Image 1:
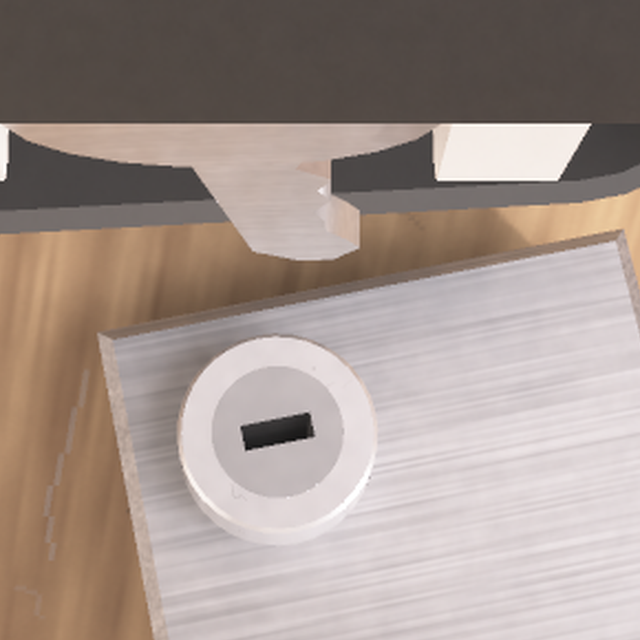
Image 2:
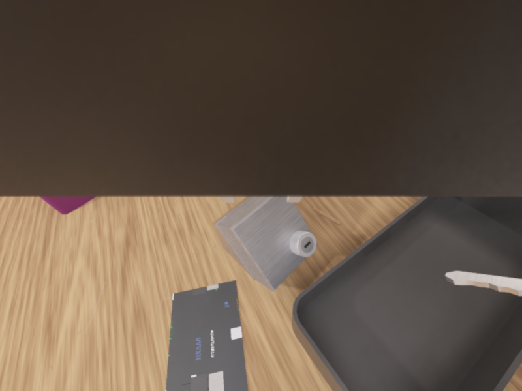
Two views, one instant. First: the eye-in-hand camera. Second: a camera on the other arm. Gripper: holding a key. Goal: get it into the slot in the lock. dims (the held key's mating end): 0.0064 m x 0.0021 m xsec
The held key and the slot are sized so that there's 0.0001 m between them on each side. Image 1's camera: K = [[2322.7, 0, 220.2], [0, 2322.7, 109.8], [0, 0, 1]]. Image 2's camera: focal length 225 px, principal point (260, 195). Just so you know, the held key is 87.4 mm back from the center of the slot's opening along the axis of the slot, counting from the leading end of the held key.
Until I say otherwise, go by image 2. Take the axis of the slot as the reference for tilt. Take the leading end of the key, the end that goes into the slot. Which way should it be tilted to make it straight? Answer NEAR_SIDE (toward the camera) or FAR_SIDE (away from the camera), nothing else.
FAR_SIDE
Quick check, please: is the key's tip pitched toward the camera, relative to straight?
Yes
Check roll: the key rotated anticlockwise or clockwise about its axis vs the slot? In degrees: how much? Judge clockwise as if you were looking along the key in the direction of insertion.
Clockwise, 11°
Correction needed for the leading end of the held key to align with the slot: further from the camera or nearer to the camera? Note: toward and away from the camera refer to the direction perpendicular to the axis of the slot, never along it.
Further
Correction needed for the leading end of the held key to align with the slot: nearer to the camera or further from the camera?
Further
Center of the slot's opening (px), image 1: (277, 431)
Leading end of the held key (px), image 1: (315, 241)
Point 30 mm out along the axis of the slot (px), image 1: (282, 370)
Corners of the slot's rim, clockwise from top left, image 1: (240, 425), (309, 412), (315, 437), (245, 451)
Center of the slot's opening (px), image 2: (307, 244)
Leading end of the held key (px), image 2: (446, 276)
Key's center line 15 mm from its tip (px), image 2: (499, 284)
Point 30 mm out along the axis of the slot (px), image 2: (338, 253)
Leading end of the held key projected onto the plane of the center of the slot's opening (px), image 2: (304, 241)
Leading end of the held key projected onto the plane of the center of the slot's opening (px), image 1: (289, 471)
